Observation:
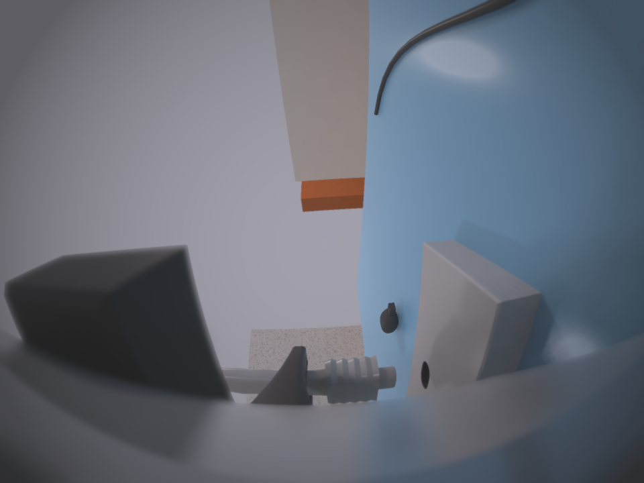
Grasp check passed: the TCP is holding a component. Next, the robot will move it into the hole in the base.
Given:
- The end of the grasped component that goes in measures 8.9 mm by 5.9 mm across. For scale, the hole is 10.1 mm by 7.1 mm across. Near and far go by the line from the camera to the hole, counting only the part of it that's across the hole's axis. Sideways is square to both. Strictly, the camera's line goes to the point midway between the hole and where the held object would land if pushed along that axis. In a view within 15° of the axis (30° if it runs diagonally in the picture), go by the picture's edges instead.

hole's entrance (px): (425, 375)
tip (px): (394, 376)
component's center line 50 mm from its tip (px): (246, 381)
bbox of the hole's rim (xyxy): [421, 362, 429, 388]
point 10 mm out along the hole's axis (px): (396, 379)
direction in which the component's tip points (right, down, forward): [1.00, -0.06, -0.03]
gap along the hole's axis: 11 mm
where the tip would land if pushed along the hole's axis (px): (423, 372)
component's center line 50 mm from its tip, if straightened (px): (246, 382)
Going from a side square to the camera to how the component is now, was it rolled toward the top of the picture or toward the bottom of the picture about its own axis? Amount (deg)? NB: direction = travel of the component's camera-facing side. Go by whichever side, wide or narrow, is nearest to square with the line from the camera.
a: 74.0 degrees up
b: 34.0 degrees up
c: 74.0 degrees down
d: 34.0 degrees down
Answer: b
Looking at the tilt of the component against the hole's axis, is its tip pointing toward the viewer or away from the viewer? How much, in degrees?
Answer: toward, 0.5 degrees
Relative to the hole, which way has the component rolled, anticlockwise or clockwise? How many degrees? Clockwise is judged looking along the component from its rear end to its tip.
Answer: clockwise, 10.1 degrees
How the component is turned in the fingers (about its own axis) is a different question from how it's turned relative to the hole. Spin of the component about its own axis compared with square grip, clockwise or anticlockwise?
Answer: clockwise
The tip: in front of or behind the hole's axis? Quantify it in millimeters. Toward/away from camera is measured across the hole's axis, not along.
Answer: behind, 1 mm
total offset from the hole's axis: 1 mm
